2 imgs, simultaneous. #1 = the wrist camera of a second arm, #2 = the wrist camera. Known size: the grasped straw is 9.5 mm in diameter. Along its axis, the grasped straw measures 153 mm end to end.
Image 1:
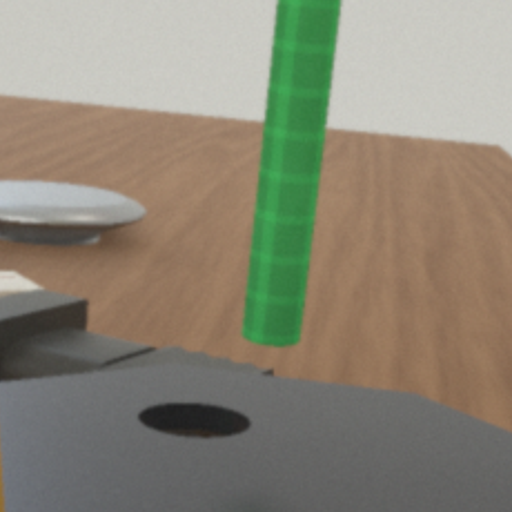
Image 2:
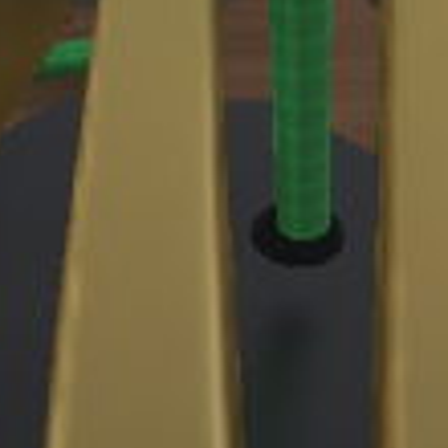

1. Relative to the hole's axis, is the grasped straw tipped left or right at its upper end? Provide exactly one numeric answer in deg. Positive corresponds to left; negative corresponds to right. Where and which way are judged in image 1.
-1
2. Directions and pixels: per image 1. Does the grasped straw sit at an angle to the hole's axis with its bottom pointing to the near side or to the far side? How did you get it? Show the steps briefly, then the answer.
If it were straight, the grasped straw would be seen about 76° from end-on
It's seen about 71° from end-on
Its upper end leans 76 - 71 = 5° to the near side, so its bottom points to the far side
So: far side
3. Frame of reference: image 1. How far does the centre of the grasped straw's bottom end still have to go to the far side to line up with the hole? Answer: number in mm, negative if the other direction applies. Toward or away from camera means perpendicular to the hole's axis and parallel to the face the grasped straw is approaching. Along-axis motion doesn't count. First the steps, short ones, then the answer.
Image 1: bottom at (270, 336), hole at (194, 419)
Image 2: bottom at (303, 220), hole at (297, 233)
Let g be the gap along the axis, d the offset away from image 1's camera, and s the offset to the right in image 1
s ≈ 11.2 mm
In image 1 it looks 14.1 mm out along the axis: 0.95 g + 0.31 d - 0.01 s = 14.1
In image 2 it looks 0.7 mm across the axis (right is positive): 0.95 d + 0.31 s = 0.7
Solving: g = 15.9 mm, d = -2.9 mm
So: 2.9
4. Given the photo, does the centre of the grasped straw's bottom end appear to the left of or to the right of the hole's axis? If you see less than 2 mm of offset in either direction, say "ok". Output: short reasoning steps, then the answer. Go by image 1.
Bottom at (270, 336), hole at (194, 419)
Gap along the axis ≈ 15.9 mm
Pushed straight in, it lands at (262, 430)
Its miss has a component of 68.3 px right
Scale that way ≈ 6.11 px/mm
Offset = 68.3 / 6.11 = 11.2 mm
So: right
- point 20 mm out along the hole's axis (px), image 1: (203, 301)
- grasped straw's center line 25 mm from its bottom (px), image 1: (288, 184)
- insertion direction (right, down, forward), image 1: [-0.10, 0.97, 0.24]
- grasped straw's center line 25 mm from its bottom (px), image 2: (301, 123)
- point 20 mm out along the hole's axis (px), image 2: (305, 163)
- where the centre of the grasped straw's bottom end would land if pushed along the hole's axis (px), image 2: (296, 276)
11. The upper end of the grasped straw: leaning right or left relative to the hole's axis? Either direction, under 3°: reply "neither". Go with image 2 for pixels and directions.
left
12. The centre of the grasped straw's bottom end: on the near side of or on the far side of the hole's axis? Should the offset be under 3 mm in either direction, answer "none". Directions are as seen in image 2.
near side
